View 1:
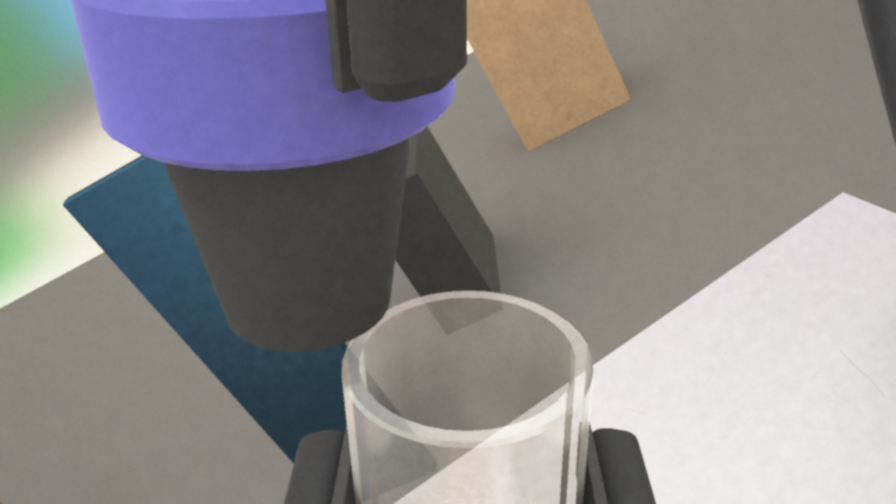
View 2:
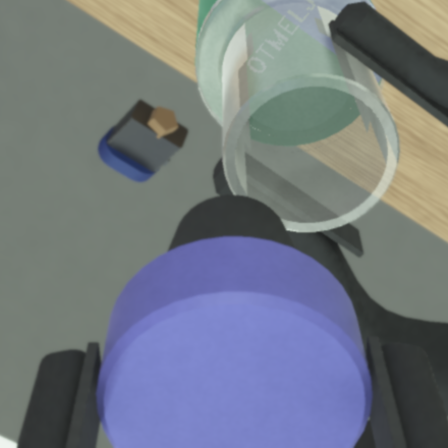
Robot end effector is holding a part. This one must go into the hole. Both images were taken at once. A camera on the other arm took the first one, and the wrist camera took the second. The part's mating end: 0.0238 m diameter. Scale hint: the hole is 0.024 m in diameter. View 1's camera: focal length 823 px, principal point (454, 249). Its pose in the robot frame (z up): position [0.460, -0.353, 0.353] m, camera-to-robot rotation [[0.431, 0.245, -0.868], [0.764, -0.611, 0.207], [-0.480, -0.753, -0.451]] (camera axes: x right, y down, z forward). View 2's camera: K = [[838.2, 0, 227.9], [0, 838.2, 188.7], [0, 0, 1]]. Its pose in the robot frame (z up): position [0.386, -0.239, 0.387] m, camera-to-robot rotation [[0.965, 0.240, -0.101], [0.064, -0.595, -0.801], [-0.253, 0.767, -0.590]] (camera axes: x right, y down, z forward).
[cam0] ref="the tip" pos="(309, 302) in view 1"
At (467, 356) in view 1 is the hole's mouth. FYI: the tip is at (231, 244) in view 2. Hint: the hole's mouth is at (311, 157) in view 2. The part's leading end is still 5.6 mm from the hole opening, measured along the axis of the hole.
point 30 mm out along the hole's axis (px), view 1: (464, 98)
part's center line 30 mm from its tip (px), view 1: (275, 33)
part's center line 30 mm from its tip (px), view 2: (233, 372)
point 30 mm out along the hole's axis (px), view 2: (334, 265)
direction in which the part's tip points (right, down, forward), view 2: [-0.01, -0.48, 0.88]
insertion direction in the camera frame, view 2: [-0.01, -0.48, 0.88]
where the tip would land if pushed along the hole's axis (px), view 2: (230, 225)
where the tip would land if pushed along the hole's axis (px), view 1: (314, 343)

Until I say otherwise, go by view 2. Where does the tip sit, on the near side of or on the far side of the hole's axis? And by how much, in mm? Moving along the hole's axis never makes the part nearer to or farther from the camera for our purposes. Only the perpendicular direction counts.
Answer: far side, 10.9 mm

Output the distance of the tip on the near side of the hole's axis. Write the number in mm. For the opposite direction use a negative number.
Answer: -10.9

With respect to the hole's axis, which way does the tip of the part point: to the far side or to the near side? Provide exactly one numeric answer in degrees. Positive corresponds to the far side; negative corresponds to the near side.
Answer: 0

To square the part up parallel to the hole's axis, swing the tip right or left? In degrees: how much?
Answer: 0 degrees
